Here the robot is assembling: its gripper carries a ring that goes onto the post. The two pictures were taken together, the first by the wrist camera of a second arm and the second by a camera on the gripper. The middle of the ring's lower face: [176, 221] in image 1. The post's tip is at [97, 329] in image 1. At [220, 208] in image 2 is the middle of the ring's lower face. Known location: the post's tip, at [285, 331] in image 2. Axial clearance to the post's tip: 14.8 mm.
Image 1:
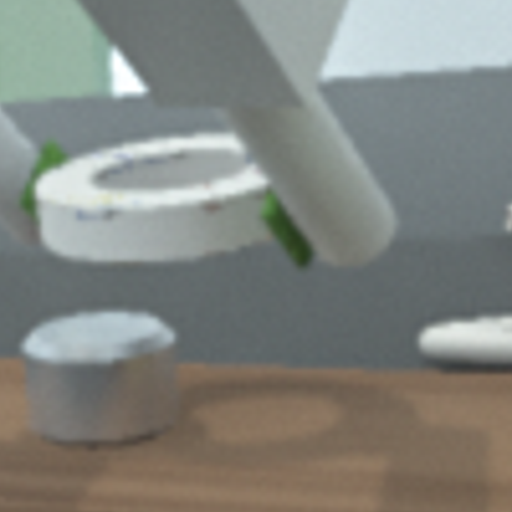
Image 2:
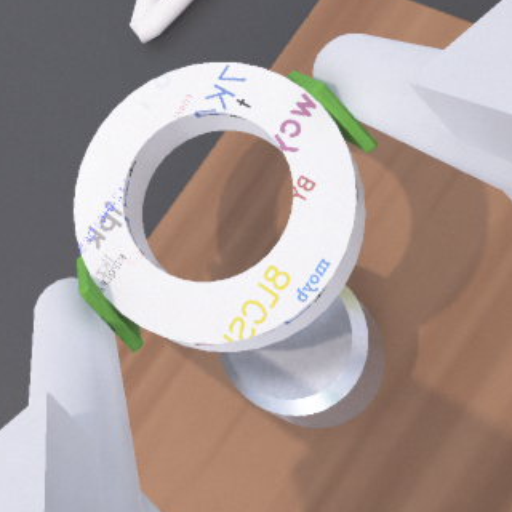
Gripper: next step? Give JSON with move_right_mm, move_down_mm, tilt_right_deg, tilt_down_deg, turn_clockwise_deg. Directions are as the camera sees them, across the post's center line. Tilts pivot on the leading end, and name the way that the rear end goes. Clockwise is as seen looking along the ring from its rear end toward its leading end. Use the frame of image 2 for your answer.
{"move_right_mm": 3.7, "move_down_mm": 17.1, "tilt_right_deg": -3, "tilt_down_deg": -4, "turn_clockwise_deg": 0}
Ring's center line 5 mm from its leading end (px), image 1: [173, 192]
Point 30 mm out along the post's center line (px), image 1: [85, 146]
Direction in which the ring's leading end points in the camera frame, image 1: [0.14, 0.92, 0.38]
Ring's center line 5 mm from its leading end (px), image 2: [211, 200]
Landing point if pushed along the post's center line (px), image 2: [249, 236]
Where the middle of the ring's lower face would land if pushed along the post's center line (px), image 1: [181, 308]
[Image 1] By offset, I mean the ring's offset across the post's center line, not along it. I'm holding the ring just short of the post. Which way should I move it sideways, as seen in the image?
Left.
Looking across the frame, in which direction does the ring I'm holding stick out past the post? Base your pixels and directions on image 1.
To the right.
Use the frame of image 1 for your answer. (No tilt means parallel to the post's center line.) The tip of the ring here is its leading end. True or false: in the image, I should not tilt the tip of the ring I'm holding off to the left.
False
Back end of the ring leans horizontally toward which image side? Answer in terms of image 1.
Left
